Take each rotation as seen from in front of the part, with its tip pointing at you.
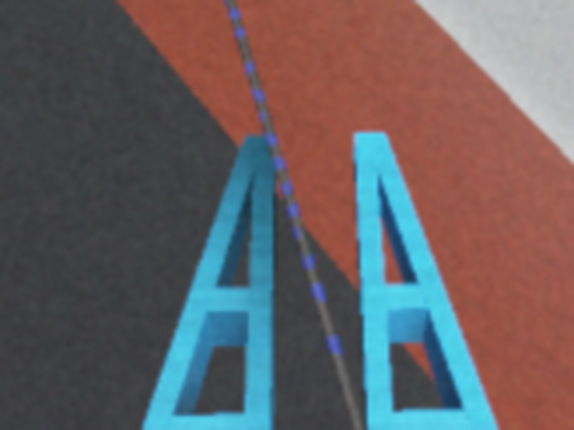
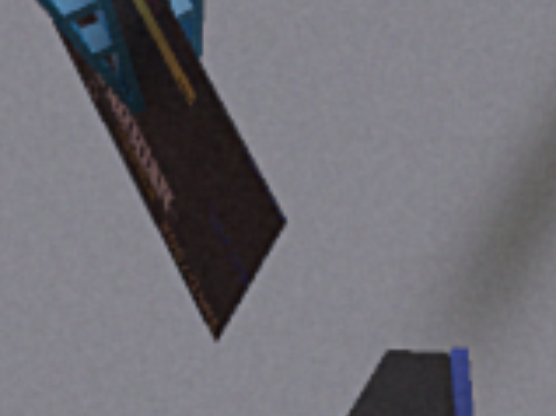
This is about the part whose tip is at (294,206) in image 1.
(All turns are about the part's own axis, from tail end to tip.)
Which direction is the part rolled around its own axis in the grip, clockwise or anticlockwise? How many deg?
clockwise, 17°

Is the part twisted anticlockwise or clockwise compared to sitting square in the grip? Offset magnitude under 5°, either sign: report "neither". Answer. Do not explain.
clockwise
